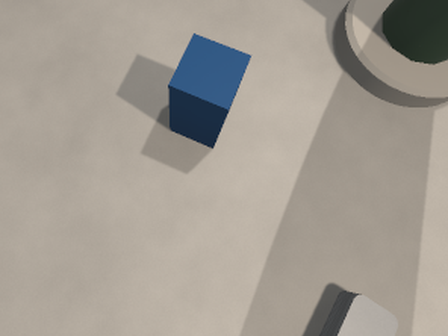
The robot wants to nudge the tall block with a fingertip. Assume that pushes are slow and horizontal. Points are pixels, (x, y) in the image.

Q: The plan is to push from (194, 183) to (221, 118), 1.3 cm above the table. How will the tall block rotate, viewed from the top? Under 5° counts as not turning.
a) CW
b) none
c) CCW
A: c
